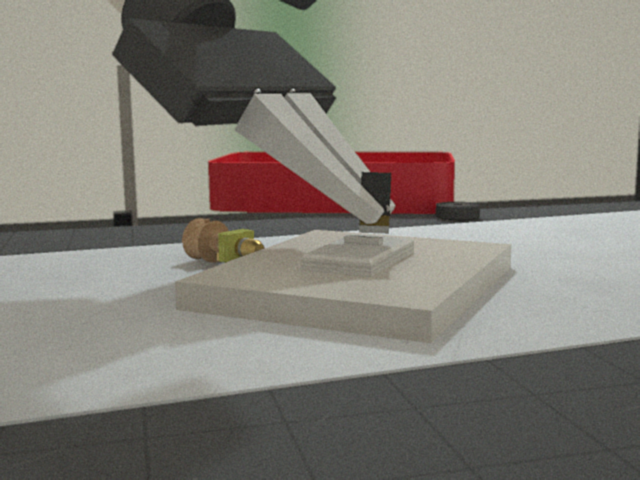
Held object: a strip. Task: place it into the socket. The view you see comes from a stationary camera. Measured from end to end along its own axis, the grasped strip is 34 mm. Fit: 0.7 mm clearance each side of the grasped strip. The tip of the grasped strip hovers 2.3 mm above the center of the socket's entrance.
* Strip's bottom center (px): (373, 233)
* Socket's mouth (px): (363, 236)
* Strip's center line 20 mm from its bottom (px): (375, 197)
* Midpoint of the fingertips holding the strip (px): (382, 215)
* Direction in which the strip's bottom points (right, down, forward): [-0.04, 0.99, 0.09]
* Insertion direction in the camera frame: [0.01, 0.98, 0.19]
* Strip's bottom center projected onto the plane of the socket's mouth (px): (373, 237)
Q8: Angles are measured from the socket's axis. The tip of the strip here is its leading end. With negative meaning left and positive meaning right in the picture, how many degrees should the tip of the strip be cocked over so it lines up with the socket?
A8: 2°
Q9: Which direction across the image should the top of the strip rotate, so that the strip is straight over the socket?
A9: Left
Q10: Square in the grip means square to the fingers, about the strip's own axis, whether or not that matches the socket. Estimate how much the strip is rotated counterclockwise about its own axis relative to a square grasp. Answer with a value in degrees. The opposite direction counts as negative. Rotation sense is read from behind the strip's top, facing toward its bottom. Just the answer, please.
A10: 29
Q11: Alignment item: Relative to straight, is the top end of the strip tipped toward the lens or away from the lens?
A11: The top end is tipped 6° away from the lens.
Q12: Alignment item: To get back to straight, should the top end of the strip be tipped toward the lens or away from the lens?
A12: The top end should be tipped 6° toward the lens.
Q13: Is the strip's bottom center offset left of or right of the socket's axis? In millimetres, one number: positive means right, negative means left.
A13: 5.8
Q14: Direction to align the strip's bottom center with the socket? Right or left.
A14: Left
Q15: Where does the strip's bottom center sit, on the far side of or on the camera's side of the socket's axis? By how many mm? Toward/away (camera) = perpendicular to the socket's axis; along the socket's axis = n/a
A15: Can't tell exactly from this view: somewhere between 4.0 mm to the camera's side and 9.0 mm to the far side. A closer look or another angle would help.
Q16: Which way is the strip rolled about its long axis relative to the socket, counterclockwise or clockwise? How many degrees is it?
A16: 20° counterclockwise
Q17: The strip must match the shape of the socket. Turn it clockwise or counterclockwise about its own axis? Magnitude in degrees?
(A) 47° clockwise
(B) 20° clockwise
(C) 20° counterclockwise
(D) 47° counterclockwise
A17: B
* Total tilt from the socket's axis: 6°
